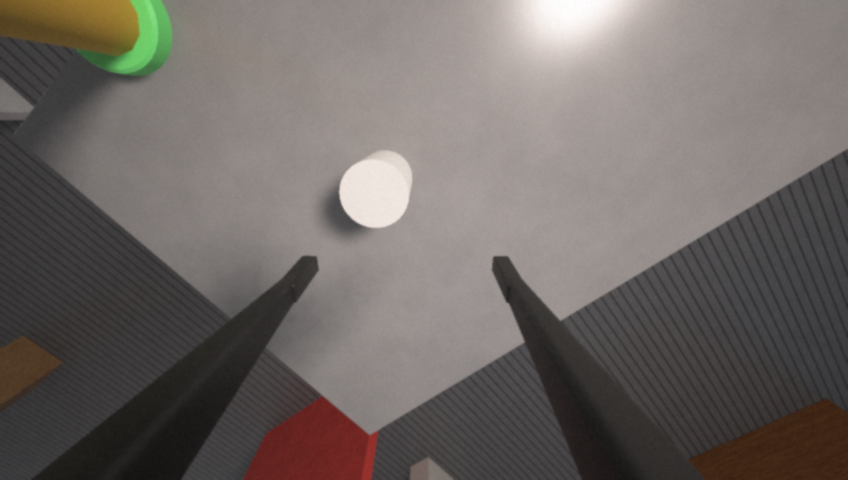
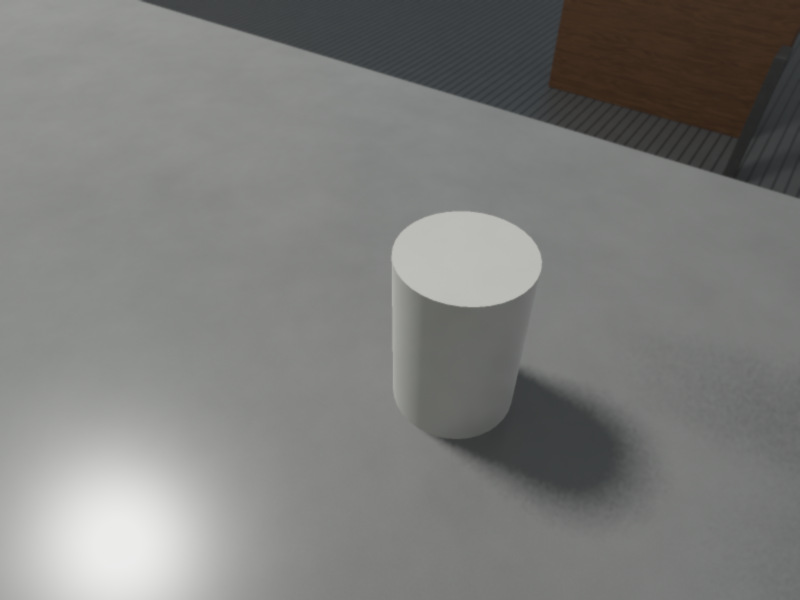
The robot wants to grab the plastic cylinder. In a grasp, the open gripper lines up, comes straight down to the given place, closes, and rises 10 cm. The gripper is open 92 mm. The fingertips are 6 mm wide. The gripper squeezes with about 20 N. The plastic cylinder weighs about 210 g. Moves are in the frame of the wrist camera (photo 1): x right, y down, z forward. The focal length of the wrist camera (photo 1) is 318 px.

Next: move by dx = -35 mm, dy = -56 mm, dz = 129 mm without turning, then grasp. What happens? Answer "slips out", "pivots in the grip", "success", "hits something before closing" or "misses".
success
